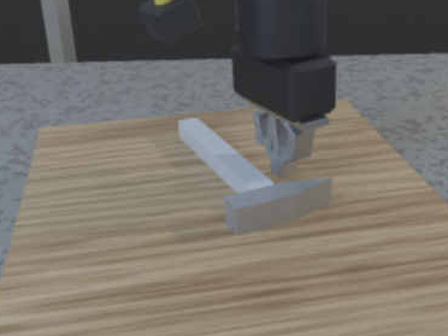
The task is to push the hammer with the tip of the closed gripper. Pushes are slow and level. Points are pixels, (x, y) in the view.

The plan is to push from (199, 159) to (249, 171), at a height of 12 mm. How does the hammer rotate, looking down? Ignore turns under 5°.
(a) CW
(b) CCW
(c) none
a

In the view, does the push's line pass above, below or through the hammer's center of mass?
Above it

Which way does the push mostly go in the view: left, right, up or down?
right
